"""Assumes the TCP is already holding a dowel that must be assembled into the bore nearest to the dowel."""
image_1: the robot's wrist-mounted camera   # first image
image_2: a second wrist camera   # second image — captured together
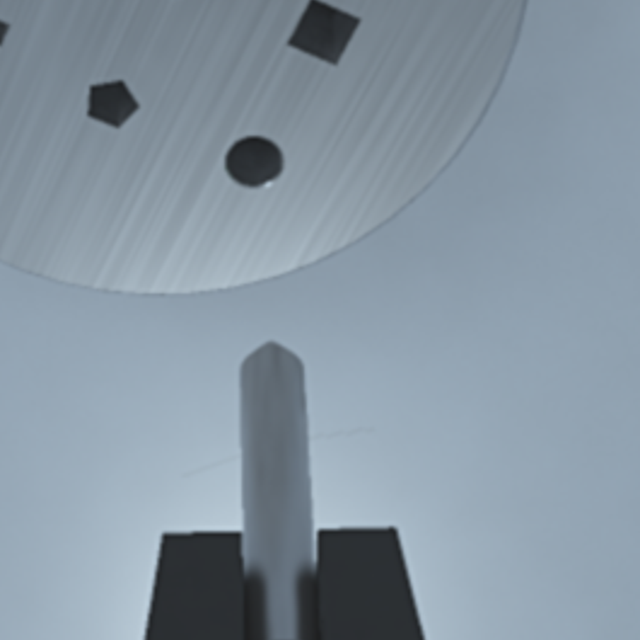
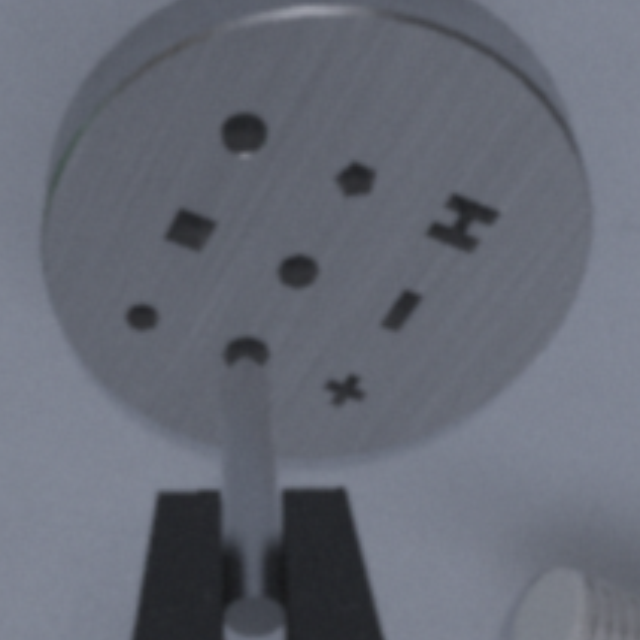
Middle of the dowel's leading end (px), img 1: [271, 348]
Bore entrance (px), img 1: [254, 162]
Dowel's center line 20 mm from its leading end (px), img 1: [276, 491]
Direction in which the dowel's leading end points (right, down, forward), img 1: [-0.01, -0.71, 0.71]
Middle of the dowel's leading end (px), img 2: [244, 363]
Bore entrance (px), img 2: [244, 134]
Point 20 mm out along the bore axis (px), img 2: [248, 221]
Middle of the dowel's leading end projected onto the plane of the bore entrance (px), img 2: [236, 165]
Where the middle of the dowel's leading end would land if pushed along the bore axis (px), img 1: [262, 122]

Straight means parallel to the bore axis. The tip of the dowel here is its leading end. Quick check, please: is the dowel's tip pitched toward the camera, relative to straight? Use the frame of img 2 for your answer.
No

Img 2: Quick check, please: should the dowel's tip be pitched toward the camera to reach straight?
Yes

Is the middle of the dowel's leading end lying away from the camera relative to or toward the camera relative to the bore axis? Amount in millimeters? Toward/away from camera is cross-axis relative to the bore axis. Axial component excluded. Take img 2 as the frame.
Away, 4.8 mm

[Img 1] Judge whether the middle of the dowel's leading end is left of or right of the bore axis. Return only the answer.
Right

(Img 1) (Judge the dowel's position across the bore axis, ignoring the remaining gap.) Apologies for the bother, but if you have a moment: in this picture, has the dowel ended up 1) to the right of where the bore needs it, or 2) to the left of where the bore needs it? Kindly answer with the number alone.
1
